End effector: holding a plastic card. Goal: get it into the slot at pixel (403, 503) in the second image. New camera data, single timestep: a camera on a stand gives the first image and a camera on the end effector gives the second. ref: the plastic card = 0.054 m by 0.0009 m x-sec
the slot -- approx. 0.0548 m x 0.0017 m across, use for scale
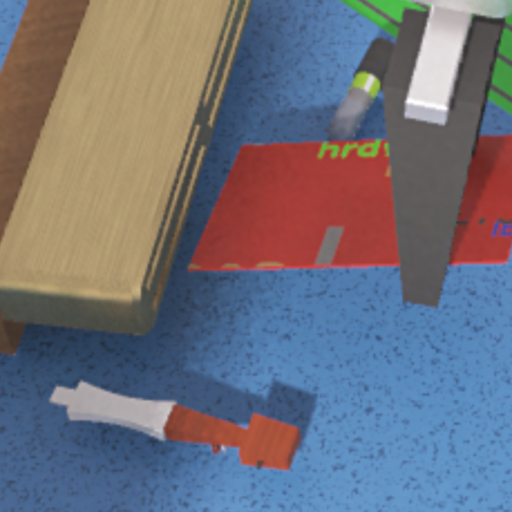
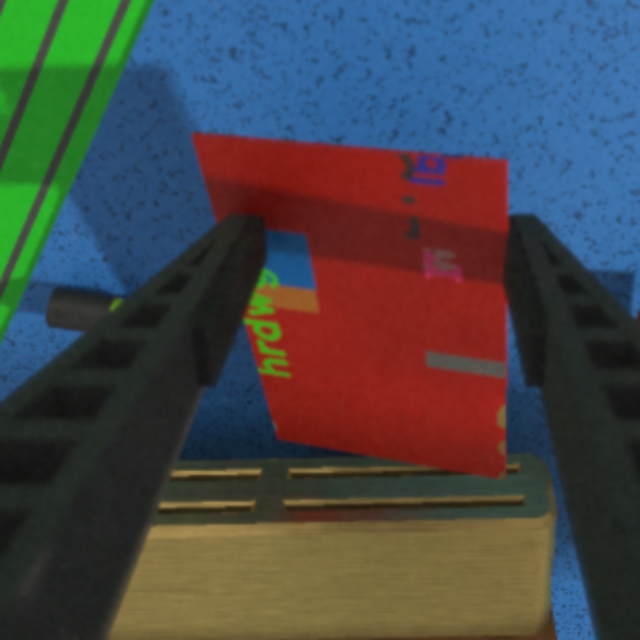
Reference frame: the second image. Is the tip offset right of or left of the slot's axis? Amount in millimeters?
left, 2.9 mm
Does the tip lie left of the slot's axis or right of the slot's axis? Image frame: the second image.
left
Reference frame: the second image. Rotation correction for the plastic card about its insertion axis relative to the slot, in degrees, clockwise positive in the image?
-15
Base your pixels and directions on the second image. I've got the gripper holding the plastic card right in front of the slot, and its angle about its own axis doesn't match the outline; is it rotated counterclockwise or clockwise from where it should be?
It's rotated 15° clockwise from where it should be.
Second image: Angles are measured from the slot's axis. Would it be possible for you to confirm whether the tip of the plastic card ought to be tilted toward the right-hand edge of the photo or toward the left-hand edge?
It ought to be tilted toward the left-hand edge.
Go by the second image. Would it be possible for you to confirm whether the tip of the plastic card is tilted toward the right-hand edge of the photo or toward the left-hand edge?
It is tilted toward the right-hand edge.
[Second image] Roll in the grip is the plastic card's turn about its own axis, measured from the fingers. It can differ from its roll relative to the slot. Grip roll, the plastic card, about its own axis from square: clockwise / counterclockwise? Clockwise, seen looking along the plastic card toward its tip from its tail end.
clockwise
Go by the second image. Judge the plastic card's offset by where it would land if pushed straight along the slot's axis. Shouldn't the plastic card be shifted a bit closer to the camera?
Yes
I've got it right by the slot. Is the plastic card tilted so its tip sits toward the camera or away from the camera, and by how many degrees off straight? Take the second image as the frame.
Tip away from the camera, 9°
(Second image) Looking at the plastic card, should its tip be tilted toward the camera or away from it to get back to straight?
toward
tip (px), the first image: (215, 205)
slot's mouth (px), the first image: (173, 202)
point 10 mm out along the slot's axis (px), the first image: (209, 205)
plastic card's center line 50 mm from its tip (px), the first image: (392, 200)
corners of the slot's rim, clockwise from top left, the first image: (197, 123), (198, 127), (149, 285), (147, 281)
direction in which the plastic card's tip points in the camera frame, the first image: [-0.98, 0.03, 0.20]
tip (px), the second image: (388, 457)
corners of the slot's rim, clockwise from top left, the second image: (288, 502), (519, 497), (520, 504), (286, 508)
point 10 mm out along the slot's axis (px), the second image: (401, 472)
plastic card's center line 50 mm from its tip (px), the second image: (365, 302)
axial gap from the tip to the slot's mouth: 10.2 mm
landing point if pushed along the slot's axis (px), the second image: (390, 489)
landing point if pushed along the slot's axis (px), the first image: (179, 201)
